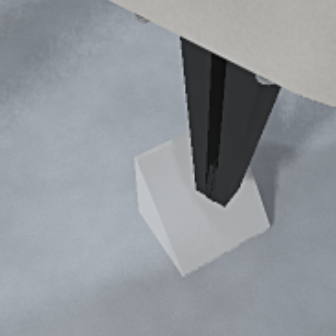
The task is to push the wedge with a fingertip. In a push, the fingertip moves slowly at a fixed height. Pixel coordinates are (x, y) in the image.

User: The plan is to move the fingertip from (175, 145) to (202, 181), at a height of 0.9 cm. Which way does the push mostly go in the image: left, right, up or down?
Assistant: down

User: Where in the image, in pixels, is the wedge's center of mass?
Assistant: (198, 194)

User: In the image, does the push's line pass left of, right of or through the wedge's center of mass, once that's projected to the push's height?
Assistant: Right of it

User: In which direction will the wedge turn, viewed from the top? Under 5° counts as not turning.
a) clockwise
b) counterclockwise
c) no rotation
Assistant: a
